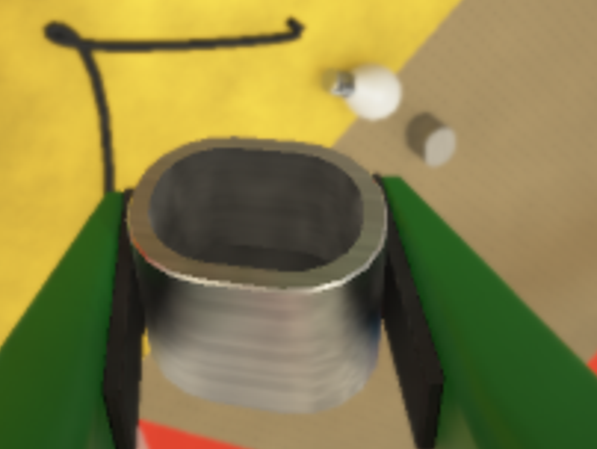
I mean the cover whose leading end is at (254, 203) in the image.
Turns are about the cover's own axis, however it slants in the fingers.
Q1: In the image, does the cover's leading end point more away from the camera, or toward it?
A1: Toward
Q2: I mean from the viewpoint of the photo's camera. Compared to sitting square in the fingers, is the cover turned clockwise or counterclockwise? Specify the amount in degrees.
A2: Clockwise, 12 degrees
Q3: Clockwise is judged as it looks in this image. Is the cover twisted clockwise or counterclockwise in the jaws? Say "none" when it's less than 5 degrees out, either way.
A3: Clockwise
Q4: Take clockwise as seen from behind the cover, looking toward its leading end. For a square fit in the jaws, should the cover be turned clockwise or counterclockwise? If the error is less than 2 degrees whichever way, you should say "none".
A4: Clockwise
